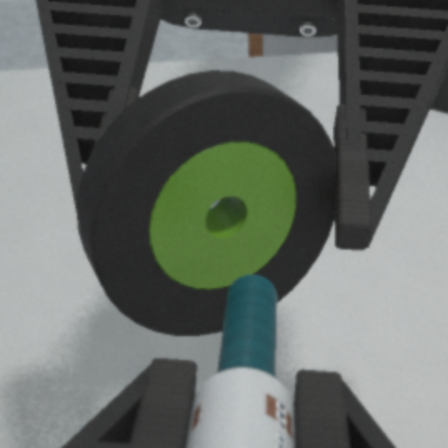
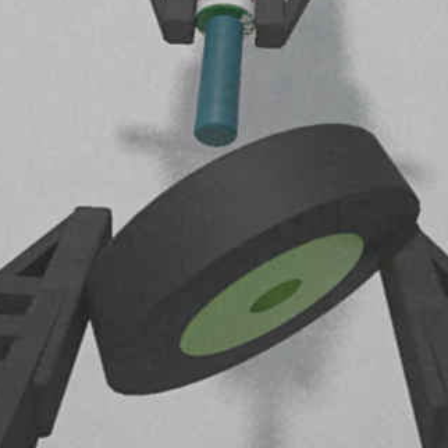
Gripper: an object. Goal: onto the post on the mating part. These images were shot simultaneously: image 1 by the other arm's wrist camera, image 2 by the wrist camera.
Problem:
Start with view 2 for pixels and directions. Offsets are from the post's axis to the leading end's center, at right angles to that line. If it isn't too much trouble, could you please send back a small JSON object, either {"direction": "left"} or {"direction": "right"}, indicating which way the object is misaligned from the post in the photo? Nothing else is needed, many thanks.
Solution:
{"direction": "right"}
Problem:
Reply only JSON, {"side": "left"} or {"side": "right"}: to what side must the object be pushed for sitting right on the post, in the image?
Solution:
{"side": "left"}
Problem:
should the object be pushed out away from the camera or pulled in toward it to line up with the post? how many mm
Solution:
pushed out away from the camera, 4.9 mm
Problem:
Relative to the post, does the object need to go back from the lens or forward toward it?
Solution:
Back from the lens, 4.9 mm.
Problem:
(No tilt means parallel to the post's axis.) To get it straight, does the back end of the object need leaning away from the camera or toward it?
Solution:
Away from the camera
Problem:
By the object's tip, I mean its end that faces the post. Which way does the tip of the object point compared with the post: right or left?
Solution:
Left
